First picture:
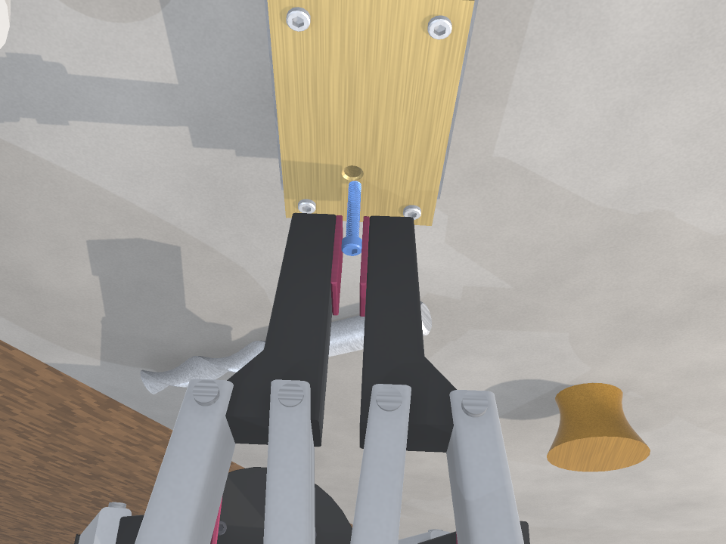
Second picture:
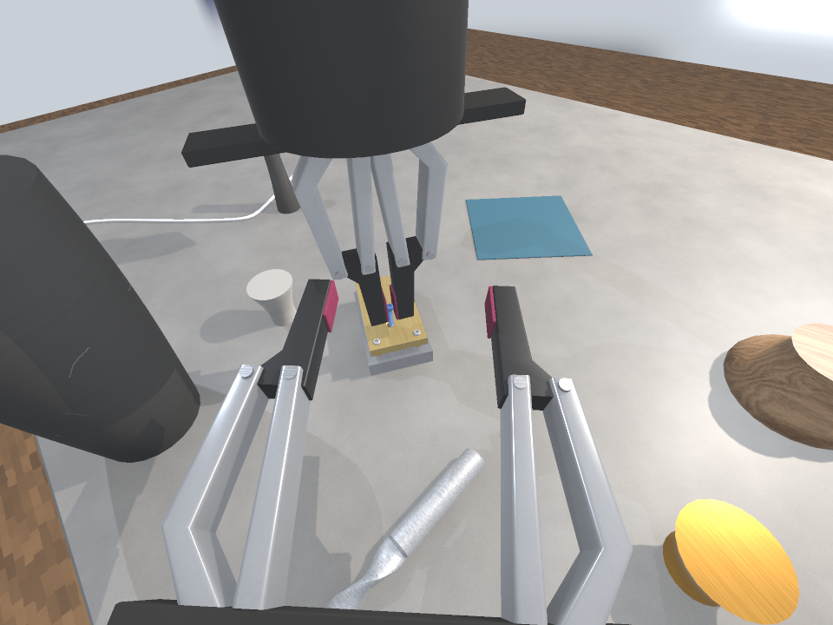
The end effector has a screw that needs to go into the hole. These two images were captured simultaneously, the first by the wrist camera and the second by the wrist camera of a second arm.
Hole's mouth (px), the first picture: (352, 173)
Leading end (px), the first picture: (354, 184)
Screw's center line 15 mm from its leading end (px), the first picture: (352, 237)
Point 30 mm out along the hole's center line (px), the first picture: (345, 280)
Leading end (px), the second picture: (391, 324)
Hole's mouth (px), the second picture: (389, 324)
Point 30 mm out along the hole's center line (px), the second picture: (385, 291)
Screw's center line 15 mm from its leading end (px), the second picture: (389, 309)
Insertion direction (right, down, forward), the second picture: [0.04, 0.67, 0.74]
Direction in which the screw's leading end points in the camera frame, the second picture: [0.01, 0.64, 0.77]
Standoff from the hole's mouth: 1 mm
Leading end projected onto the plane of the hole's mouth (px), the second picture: (391, 326)
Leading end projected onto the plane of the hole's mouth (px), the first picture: (355, 179)
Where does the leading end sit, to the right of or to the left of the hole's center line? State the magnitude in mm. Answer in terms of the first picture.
Right, 1 mm
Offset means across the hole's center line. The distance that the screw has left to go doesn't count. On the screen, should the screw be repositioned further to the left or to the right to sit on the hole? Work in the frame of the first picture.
It should be repositioned further to the left.
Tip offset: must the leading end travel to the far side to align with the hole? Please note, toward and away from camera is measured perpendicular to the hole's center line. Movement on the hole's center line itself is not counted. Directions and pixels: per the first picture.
No
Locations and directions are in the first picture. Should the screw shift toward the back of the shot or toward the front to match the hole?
Toward the front
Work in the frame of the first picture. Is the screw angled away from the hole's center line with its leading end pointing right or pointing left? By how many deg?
Left, 1°
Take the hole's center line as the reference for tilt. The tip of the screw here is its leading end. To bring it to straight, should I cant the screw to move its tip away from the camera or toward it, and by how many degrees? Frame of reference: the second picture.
Tip toward the camera, 2°
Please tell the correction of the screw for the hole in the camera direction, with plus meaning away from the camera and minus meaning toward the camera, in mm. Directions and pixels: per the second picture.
+2 mm
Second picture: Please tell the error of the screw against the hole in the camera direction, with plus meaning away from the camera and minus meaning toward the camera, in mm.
-2 mm
